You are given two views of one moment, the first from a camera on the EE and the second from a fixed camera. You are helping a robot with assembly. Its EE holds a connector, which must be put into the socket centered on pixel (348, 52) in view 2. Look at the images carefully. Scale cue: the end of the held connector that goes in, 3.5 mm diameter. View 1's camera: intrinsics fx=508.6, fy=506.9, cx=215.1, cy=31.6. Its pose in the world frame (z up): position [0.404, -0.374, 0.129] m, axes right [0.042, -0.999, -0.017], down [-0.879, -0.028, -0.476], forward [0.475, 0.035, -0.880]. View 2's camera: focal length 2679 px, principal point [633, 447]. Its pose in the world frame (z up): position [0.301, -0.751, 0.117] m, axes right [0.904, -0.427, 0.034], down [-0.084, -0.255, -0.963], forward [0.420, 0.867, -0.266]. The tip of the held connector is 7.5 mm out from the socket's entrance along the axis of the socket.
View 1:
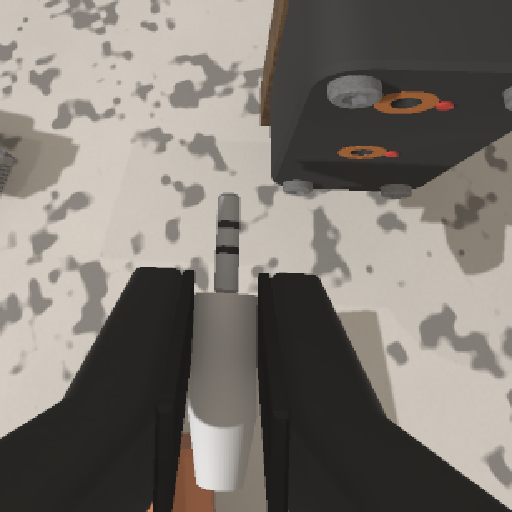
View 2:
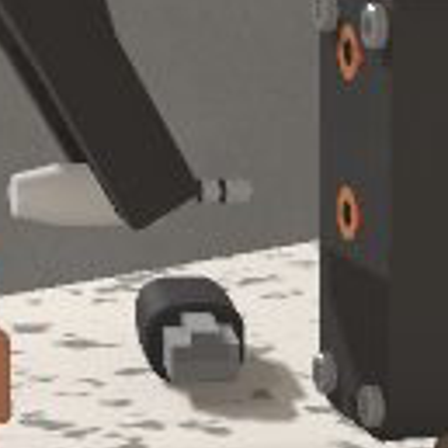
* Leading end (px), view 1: [229, 194]
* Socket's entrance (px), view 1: [405, 103]
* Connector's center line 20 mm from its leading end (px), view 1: [224, 343]
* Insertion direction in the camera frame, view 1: [0.04, -0.88, 0.47]
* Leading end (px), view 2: [250, 190]
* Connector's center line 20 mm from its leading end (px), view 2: [117, 193]
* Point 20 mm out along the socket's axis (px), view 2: [209, 55]
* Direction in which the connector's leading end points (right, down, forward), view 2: [0.90, -0.06, 0.42]
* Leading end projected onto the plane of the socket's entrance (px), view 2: [299, 188]
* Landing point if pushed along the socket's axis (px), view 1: [230, 147]
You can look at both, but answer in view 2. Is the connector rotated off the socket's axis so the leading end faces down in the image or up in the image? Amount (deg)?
1° down
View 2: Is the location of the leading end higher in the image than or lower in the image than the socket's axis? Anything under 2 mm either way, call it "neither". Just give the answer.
Lower
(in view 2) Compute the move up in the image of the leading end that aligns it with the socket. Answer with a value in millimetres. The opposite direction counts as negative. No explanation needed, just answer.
+19.1
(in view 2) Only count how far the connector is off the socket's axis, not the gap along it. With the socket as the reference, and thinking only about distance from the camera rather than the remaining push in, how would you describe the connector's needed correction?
Closer to the camera
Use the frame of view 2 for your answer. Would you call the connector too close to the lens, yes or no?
No
